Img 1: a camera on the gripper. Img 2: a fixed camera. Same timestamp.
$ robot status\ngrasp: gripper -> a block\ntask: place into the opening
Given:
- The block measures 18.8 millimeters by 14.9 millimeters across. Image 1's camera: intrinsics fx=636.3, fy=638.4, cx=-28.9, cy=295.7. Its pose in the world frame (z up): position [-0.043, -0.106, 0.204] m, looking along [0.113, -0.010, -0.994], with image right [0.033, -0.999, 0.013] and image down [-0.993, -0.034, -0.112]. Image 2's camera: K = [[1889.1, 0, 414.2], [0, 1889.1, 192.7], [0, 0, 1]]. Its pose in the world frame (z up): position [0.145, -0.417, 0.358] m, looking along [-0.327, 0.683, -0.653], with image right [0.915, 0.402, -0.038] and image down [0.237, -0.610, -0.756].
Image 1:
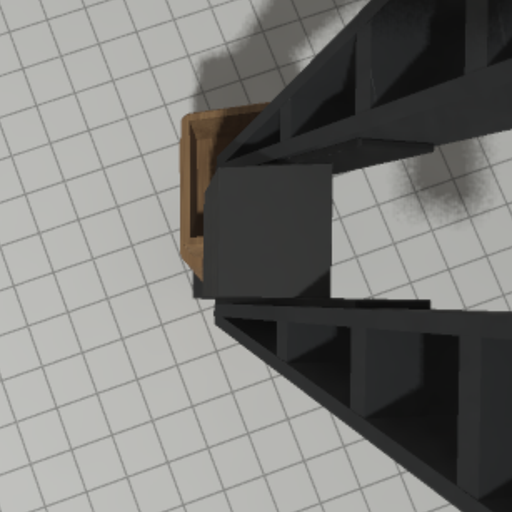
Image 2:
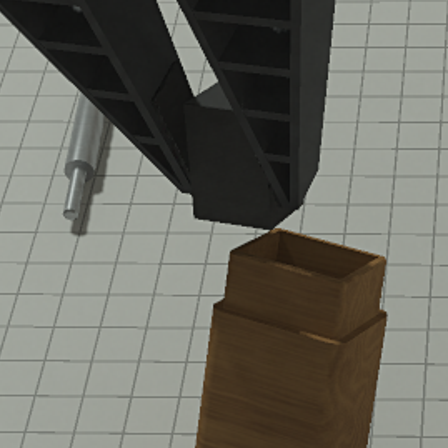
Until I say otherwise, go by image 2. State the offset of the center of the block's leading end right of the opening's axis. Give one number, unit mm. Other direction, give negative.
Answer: -13.9
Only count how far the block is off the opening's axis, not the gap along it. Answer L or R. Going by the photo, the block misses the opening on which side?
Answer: L
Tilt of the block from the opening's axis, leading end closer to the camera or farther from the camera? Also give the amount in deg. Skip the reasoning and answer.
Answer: farther, 7°
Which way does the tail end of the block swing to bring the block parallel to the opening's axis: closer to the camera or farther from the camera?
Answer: farther
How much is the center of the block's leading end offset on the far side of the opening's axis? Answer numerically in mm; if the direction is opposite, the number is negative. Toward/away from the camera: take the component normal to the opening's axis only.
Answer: +5.6
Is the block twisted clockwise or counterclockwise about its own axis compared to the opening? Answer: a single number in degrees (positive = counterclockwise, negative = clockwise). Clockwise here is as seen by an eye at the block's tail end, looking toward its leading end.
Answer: -1
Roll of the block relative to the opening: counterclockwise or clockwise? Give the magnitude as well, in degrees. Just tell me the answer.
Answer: clockwise, 1°
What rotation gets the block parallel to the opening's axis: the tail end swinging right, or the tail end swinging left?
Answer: right
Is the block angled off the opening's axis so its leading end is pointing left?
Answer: no
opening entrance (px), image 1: [244, 173]
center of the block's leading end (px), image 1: [246, 244]
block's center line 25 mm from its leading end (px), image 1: [272, 231]
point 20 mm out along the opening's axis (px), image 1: [236, 138]
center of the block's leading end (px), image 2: [249, 211]
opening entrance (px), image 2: [309, 254]
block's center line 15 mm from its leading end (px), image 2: [244, 146]
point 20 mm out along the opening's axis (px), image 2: [322, 164]
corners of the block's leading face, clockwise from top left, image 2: [193, 219], [228, 193], [304, 204], [271, 231]
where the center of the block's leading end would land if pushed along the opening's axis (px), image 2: [245, 237]
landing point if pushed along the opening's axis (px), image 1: [248, 250]
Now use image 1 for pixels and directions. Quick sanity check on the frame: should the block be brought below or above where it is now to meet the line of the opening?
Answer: Above
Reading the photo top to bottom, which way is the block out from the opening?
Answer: Toward the bottom
